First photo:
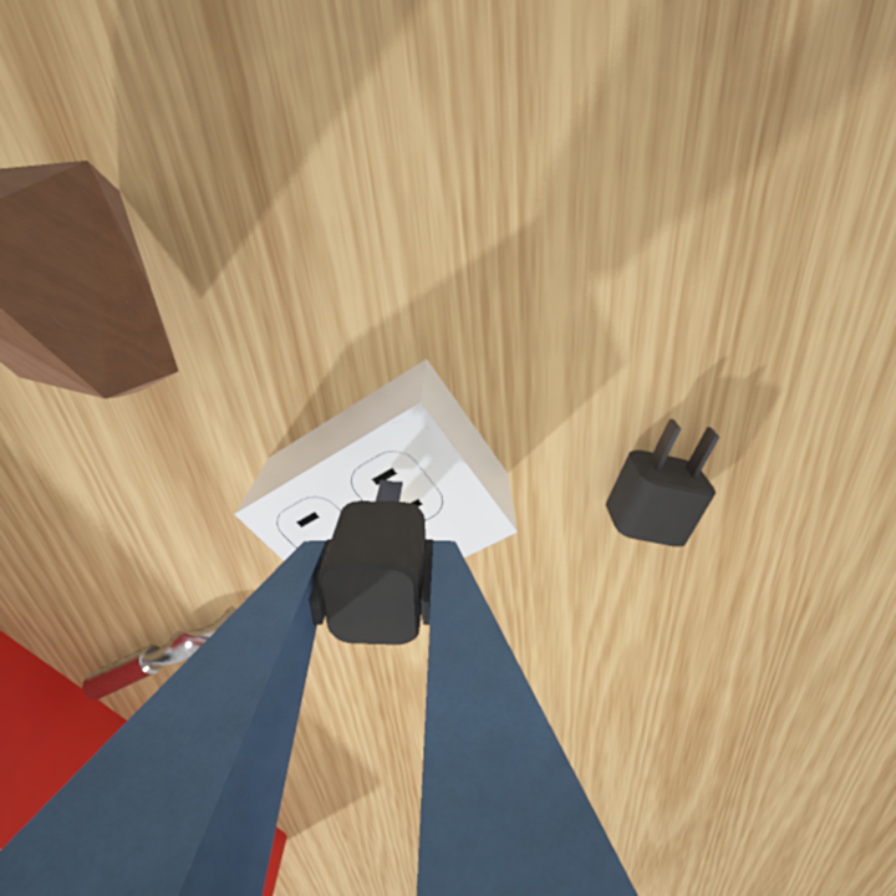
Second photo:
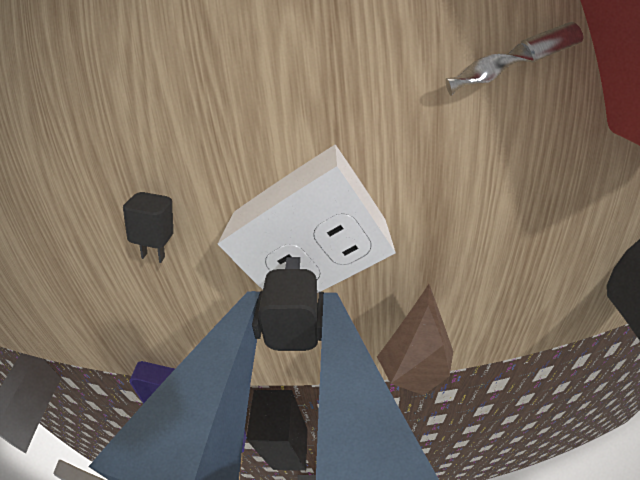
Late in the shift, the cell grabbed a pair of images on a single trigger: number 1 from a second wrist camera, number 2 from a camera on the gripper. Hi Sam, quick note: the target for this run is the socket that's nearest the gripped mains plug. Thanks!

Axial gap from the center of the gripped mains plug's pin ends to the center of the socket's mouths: 2.3 mm
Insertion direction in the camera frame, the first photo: [0.01, -0.50, 0.86]
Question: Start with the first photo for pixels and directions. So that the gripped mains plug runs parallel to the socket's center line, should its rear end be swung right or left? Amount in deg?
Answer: 1° right
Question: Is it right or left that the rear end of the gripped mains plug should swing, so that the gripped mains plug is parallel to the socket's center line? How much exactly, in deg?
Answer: 1° right
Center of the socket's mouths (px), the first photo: [397, 492]
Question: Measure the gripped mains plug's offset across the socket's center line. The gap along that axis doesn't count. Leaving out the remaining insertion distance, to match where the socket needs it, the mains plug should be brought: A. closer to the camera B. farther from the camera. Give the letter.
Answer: A
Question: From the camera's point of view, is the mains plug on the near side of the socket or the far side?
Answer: The far side.
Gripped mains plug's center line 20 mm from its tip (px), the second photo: [291, 297]
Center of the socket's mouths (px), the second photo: [292, 268]
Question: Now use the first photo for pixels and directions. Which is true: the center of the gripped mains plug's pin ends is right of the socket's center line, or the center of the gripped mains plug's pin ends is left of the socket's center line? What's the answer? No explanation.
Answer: Left
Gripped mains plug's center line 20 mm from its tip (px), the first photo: [382, 548]
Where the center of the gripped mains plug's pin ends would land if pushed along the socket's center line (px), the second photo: [294, 266]
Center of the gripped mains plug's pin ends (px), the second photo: [294, 269]
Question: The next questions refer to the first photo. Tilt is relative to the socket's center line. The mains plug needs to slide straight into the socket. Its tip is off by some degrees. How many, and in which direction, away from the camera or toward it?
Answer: 2 degrees, toward the camera.
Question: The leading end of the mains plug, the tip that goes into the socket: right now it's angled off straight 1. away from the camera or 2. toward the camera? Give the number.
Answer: 2
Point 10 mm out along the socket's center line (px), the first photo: [394, 513]
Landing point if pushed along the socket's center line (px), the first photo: [393, 495]
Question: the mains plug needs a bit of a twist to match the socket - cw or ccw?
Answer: ccw
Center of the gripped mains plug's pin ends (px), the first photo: [393, 500]
